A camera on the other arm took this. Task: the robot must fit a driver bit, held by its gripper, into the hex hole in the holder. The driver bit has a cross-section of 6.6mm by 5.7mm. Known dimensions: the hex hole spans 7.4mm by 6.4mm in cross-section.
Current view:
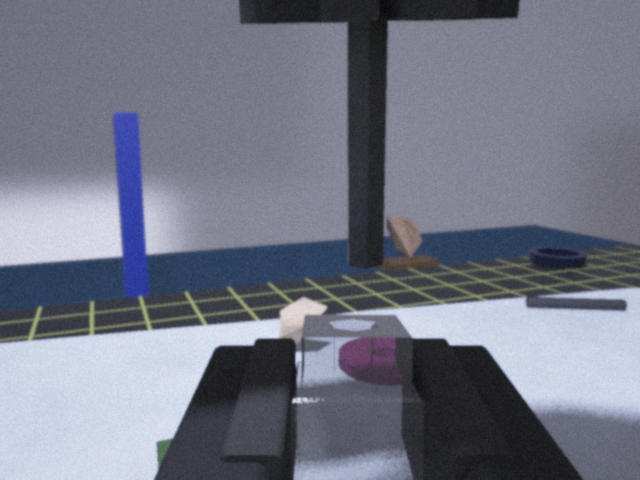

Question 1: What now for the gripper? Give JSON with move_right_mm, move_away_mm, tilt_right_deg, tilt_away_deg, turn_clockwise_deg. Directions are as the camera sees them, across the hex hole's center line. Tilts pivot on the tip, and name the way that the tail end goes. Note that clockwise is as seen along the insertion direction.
{"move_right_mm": -2.0, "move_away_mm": -2.0, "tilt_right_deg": 0, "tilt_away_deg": 16, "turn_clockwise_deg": 0}
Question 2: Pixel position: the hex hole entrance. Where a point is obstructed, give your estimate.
(353, 324)
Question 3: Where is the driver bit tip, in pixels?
(365, 263)
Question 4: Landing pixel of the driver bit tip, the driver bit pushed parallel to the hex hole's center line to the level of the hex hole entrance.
(364, 322)
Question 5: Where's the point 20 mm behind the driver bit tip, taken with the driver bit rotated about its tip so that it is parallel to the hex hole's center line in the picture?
(365, 144)
